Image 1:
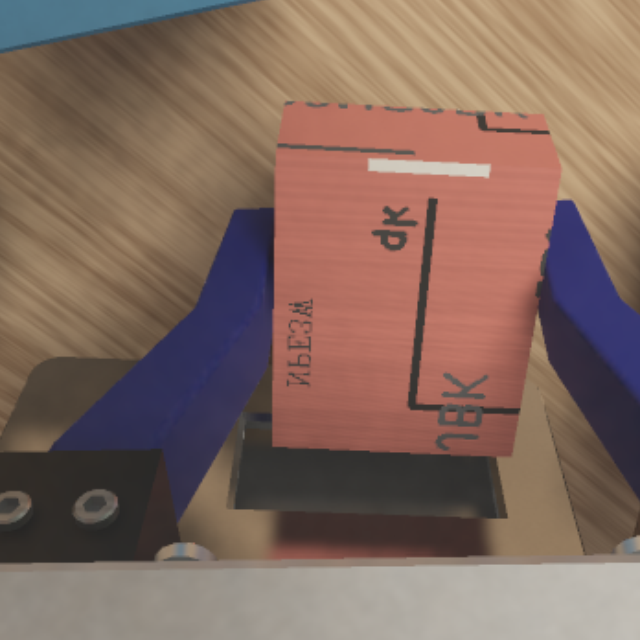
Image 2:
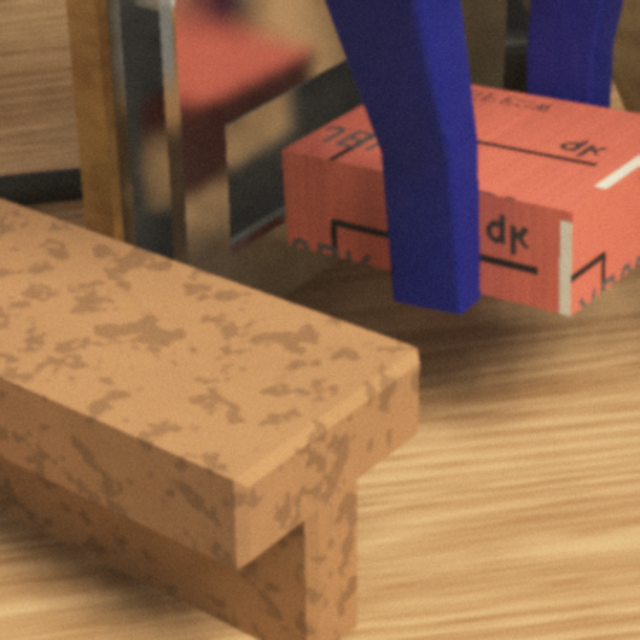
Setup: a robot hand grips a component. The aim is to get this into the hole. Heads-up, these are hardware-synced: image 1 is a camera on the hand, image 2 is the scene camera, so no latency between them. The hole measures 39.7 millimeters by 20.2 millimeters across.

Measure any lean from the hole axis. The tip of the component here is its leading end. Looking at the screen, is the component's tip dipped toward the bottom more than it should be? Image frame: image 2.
Yes
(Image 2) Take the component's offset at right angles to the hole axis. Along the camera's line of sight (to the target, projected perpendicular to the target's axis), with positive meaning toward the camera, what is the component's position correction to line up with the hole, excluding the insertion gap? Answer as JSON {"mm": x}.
{"mm": -3.4}
